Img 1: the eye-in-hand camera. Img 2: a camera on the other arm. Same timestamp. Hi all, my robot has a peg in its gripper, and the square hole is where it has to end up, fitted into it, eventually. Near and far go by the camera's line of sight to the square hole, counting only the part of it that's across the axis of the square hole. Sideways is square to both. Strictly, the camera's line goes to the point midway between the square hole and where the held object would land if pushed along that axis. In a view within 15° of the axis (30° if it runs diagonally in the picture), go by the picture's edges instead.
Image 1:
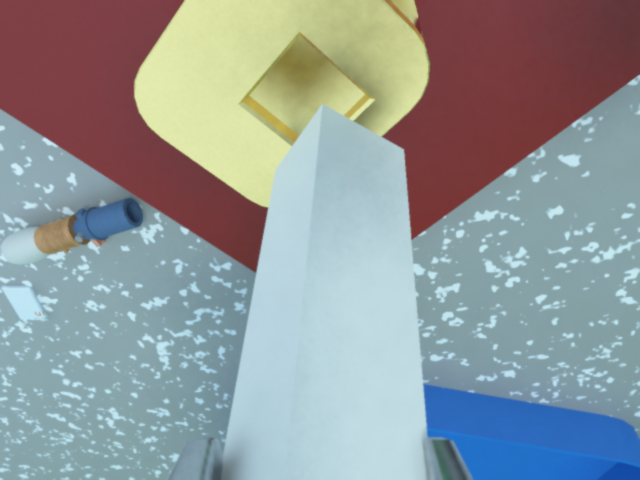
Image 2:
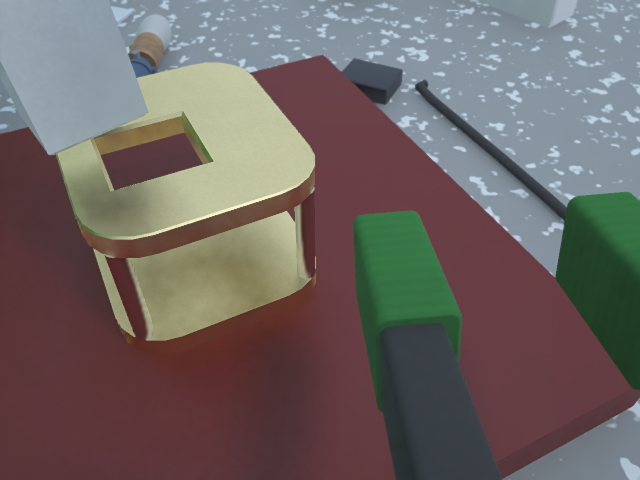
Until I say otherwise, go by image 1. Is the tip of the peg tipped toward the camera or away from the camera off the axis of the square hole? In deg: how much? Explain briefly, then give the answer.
Tip at (338, 157)
50 mm back along its center line: (327, 335)
If it were straight, that would be at (325, 313)
The difference has a component of 23.4 px away from the camera
At about 3.85 px/mm, that's 23.4 / 3.85 = 6.1 mm
Its tail end leans asin(6.1 / 50) = 7° that way, so its tip points toward the camera
Final answer: Toward, 7 degrees

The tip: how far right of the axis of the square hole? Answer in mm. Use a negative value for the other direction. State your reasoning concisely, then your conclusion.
Tip at (338, 157), square hole at (305, 101)
Gap along the axis ≈ 12.0 mm
Pushed straight in, it lands at (339, 133)
Its miss has a component of 38.2 px right
Scale that way ≈ 3.94 px/mm
Offset = 38.2 / 3.94 = 9.7 mm
Final answer: 9.7

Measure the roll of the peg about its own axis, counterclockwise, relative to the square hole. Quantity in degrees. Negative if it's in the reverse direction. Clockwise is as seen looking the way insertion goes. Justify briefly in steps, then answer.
Across its tip, its midline runs from (301, 138) to (372, 175)
Matched to the square hole, that would run from (305, 133) to (368, 179)
So it's rolled about 10° counterclockwise
Final answer: 10

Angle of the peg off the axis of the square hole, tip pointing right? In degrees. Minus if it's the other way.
-1

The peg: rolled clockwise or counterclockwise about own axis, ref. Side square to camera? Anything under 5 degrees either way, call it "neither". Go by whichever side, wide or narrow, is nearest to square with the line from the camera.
Clockwise

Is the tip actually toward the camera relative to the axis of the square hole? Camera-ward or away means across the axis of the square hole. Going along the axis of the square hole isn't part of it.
No

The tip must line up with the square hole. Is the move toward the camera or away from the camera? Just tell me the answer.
Toward
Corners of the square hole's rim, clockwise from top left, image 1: (299, 36), (369, 99), (310, 157), (242, 103)
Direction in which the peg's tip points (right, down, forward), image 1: [0.06, -0.73, 0.68]
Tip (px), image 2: (84, 117)
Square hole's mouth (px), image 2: (149, 147)
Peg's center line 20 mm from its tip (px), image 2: (45, 30)
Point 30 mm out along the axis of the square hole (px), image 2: (119, 29)
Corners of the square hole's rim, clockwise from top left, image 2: (92, 135), (180, 113), (209, 160), (113, 188)
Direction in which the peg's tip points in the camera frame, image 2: [0.12, 0.73, 0.67]
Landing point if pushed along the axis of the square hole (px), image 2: (98, 160)
